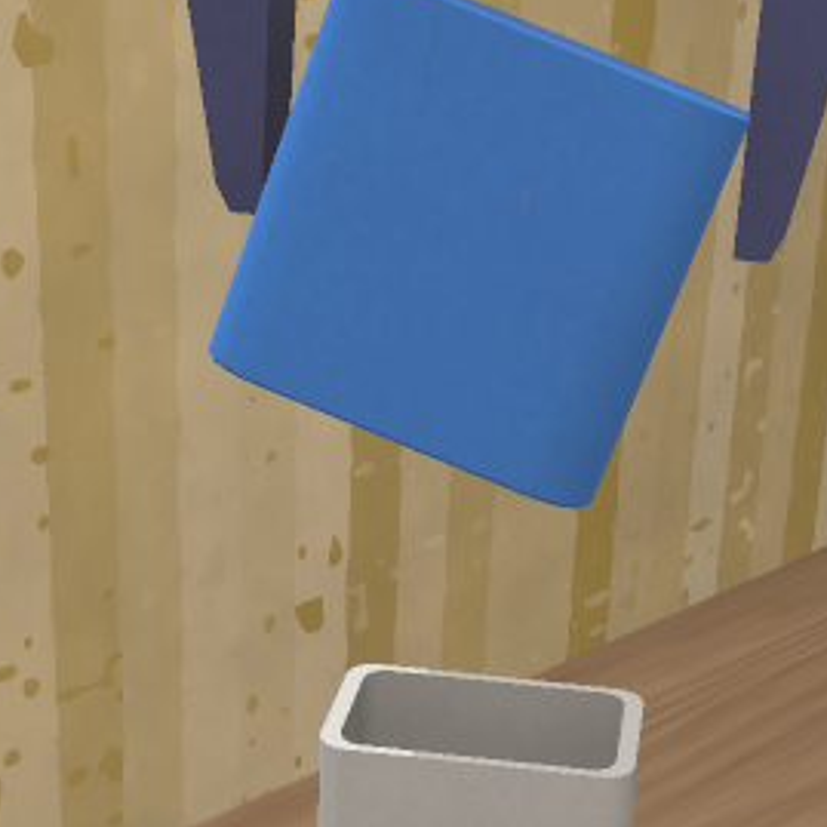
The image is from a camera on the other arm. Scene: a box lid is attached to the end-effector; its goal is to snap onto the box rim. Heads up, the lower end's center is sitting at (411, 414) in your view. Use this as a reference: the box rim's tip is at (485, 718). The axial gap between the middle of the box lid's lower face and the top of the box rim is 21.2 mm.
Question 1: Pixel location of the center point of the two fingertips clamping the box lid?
(500, 231)
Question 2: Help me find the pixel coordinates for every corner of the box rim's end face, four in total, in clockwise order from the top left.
(352, 661), (645, 692), (633, 780), (314, 745)
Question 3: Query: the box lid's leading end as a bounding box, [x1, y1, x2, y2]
[190, 320, 606, 522]
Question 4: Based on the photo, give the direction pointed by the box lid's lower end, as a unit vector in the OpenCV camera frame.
[-0.36, 0.89, 0.28]
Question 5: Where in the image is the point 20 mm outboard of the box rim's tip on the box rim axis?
(500, 438)
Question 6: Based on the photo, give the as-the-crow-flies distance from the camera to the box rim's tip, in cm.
13.7 cm
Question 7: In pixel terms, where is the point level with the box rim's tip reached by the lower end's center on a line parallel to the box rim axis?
(400, 712)
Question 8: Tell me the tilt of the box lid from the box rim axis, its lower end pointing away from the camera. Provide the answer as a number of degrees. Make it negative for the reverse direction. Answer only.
-6
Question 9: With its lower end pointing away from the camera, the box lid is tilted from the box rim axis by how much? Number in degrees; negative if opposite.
-6
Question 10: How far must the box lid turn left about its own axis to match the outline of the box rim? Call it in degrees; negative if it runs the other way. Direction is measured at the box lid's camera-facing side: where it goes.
-2
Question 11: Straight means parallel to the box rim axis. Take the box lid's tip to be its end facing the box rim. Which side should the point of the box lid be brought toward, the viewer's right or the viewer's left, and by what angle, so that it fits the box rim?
The viewer's right, 18°
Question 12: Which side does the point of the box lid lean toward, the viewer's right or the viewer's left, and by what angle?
The viewer's left, 18°
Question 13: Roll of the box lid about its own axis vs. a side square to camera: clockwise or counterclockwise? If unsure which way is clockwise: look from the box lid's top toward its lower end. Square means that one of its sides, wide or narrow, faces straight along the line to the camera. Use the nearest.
Clockwise
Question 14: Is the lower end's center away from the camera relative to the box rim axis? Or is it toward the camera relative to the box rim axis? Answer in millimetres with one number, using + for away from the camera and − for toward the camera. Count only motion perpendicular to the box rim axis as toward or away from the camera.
0.2
